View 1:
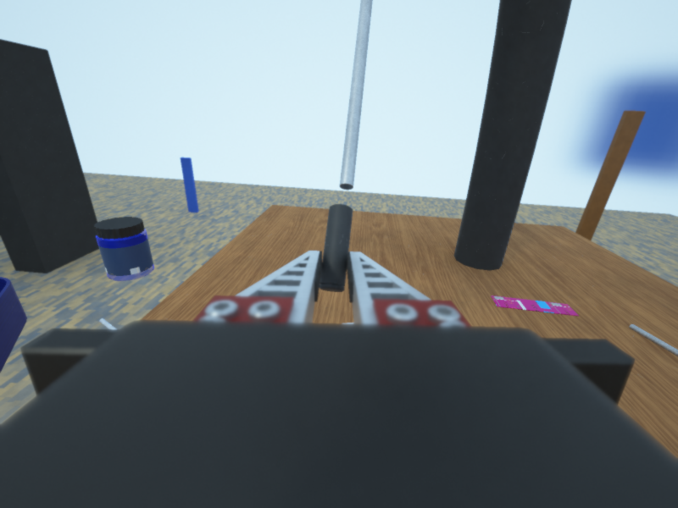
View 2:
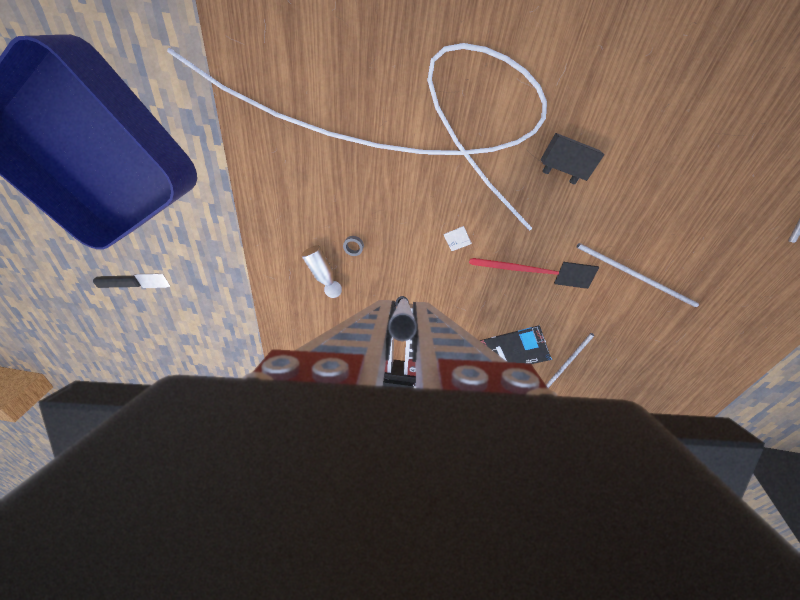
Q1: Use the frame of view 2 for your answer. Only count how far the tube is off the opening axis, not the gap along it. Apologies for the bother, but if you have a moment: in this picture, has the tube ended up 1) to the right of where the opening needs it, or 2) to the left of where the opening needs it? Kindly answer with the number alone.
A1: 1
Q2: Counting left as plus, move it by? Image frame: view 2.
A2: 1.1 mm
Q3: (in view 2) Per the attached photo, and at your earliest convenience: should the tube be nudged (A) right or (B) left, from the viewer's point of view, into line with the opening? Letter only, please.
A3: B
